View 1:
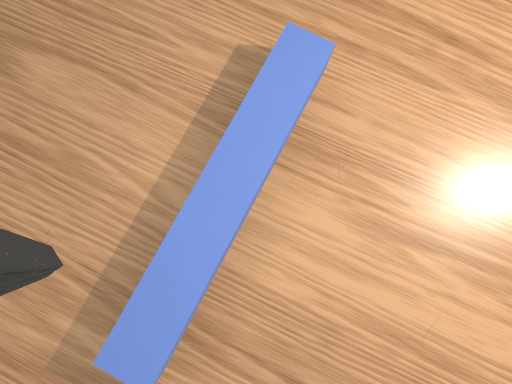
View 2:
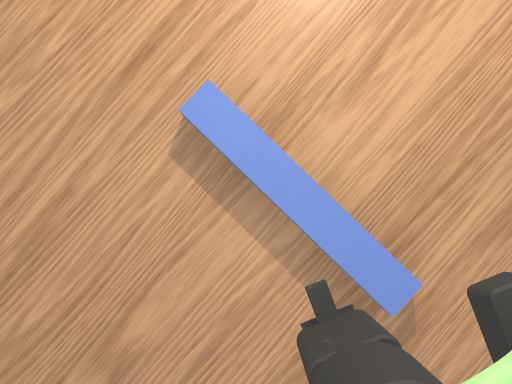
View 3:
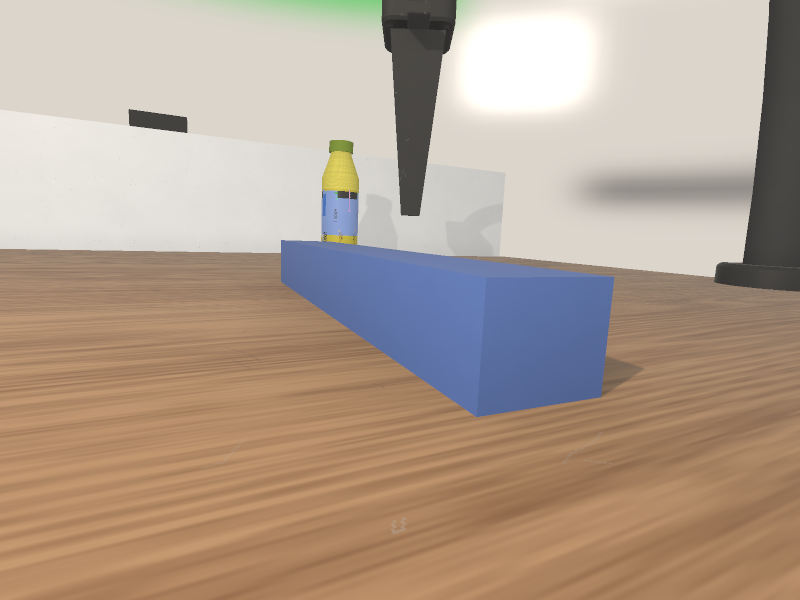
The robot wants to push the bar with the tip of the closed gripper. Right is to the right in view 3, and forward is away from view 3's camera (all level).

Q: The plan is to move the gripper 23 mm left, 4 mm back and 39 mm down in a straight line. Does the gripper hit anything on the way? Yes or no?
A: No
